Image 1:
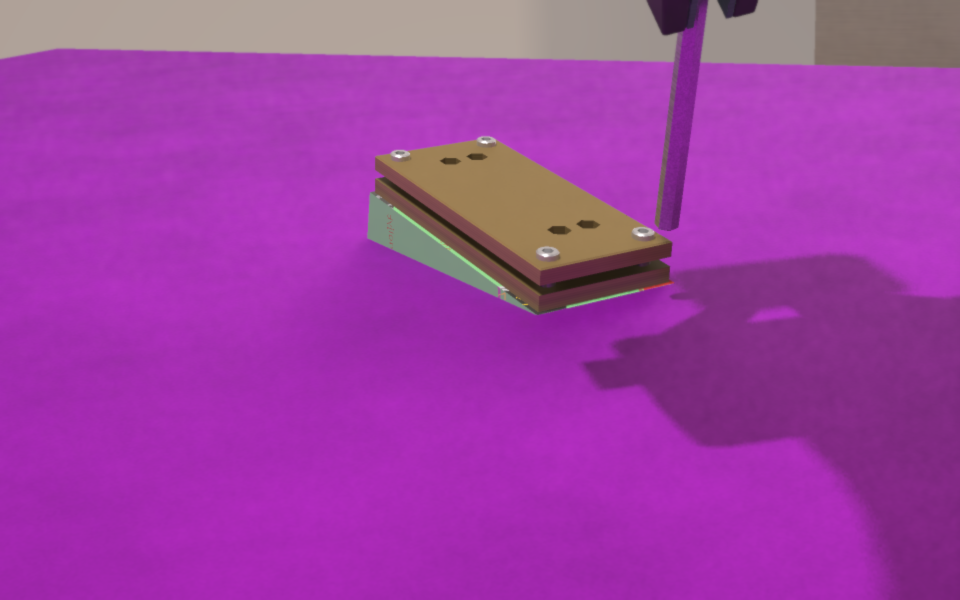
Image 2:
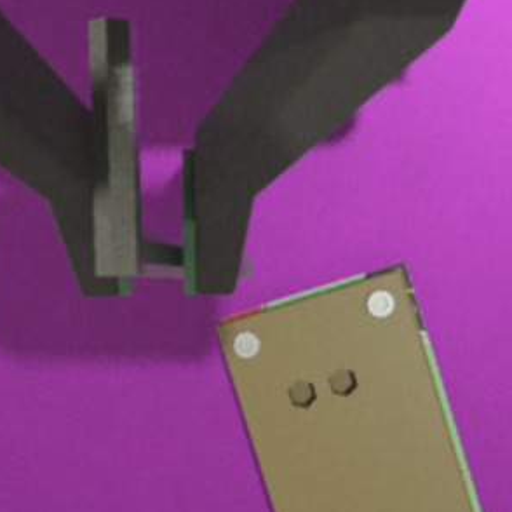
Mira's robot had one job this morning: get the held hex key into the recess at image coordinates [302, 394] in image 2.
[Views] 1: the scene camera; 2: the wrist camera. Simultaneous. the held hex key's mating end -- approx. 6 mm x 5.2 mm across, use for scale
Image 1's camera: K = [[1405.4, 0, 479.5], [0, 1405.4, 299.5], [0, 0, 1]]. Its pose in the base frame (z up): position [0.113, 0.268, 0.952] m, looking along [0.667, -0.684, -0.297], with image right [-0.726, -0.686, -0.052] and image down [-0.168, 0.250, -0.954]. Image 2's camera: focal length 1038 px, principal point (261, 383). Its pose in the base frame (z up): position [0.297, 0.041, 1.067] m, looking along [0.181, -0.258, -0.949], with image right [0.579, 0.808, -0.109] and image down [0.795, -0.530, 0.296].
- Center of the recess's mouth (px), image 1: (588, 224)
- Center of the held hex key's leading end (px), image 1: (666, 226)
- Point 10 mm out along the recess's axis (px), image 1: (590, 188)
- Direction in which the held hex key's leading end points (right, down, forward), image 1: [-0.05, 0.88, 0.47]
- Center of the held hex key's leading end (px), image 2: (240, 266)
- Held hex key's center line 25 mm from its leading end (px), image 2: (213, 262)
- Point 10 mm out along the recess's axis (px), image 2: (296, 402)
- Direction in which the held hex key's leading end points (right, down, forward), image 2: [0.17, -0.09, 0.98]
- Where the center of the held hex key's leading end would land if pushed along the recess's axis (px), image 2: (248, 264)
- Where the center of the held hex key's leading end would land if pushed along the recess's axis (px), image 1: (662, 262)

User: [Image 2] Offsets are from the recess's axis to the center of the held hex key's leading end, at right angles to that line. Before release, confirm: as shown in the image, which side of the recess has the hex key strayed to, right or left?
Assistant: Left

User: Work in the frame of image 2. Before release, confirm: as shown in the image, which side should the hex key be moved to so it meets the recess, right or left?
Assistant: Right

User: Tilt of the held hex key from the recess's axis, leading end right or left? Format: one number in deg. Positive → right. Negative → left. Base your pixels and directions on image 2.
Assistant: 1

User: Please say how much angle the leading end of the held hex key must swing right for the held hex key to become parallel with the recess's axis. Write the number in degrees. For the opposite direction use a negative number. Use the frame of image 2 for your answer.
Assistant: -1

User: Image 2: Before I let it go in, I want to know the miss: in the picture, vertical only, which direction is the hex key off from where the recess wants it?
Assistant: Up

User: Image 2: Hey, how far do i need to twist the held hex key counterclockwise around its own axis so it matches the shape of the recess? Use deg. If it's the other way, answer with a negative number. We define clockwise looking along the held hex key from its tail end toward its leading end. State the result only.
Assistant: 16

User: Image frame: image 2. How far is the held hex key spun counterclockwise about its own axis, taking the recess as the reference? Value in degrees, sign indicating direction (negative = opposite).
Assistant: -16

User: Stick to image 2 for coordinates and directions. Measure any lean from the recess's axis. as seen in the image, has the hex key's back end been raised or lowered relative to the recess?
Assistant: it's been raised.

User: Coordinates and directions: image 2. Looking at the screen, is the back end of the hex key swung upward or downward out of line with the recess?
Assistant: upward
